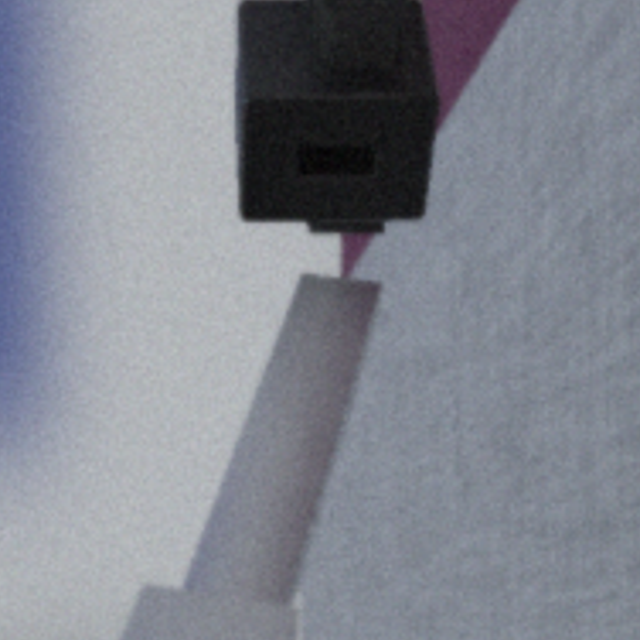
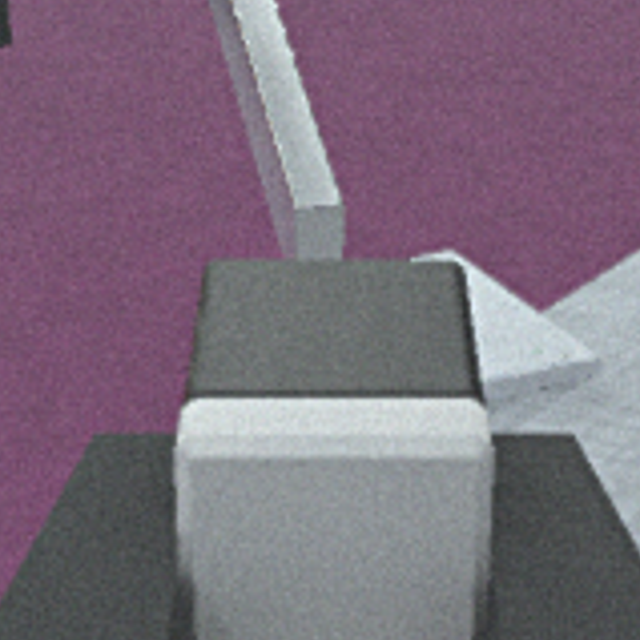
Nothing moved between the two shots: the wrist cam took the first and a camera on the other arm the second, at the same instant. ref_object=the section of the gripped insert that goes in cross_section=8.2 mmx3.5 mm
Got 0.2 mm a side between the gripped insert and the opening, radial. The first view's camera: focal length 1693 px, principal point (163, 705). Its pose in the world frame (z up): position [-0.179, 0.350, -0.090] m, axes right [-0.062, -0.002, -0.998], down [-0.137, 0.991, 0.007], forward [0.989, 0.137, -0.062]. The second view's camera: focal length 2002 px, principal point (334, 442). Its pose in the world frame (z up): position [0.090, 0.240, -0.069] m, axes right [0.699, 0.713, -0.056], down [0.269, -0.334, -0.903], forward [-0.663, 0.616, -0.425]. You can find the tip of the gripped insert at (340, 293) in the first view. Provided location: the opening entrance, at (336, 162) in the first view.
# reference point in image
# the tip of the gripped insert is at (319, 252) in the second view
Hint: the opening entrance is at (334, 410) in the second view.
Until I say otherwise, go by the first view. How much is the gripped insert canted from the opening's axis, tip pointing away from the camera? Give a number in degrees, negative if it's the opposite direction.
13

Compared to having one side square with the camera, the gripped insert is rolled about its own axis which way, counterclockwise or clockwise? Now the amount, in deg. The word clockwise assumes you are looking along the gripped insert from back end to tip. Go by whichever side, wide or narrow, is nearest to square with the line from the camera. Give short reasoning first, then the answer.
Across its tip, its midline runs from (299, 288) to (381, 298)
Square to the camera, that would run from (301, 280) to (380, 307)
So it's rolled about 12° counterclockwise
=> Counterclockwise, 12°

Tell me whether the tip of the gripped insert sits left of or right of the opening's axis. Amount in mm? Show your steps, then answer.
Tip at (340, 293), opening at (336, 162)
Gap along the axis ≈ 23.0 mm
Pushed straight in, it lands at (326, 153)
Its miss has a component of 9.7 px left
Scale that way ≈ 9.45 px/mm
Offset = 9.7 / 9.45 = 1.0 mm
=> Left, 1.0 mm

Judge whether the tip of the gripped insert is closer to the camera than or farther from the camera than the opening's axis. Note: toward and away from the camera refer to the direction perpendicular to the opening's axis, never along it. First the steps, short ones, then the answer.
The first view: tip at (340, 293), opening at (336, 162)
The second view: tip at (319, 252), opening at (334, 410)
Let g be the gap along the axis, d the offset away from the first view's camera, and s the offset to the right in the first view
s ≈ -1.0 mm
In the first view it looks 12.2 mm out along the axis: 0.58 g + 0.82 d = 12.2
In the second view it looks -1.1 mm across the axis (right is positive): 0.99 d - 0.16 s = -1.1
Solving: g = 22.8 mm, d = -1.3 mm
=> Closer

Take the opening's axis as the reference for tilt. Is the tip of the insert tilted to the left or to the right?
The tip is tilted to the right.

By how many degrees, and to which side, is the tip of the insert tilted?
12° to the right
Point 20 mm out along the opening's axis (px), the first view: (349, 282)
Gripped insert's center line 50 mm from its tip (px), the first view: (237, 599)
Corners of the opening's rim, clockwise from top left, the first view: (298, 147), (378, 146), (374, 177), (296, 177)
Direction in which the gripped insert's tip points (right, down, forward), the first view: [0.23, -0.64, 0.73]
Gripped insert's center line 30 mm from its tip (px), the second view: (253, 43)
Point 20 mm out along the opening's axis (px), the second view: (334, 284)
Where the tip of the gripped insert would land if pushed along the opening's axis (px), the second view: (317, 392)
